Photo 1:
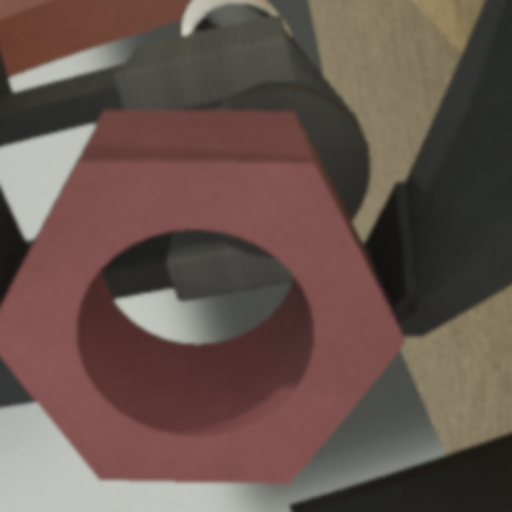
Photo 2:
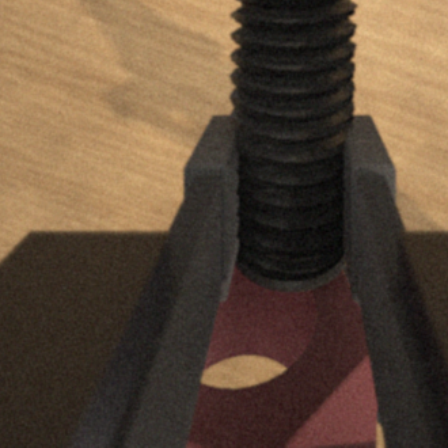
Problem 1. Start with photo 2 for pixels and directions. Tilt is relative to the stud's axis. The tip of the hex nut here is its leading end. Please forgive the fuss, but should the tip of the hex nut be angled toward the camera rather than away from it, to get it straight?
Yes
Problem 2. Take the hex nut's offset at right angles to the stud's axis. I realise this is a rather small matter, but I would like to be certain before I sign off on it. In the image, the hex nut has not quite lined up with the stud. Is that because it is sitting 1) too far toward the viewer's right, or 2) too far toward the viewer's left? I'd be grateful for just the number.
2
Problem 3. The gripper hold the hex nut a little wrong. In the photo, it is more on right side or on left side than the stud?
Left side
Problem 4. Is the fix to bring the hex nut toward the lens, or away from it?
Away from the lens, 12 mm.
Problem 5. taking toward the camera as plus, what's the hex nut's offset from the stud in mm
+12 mm
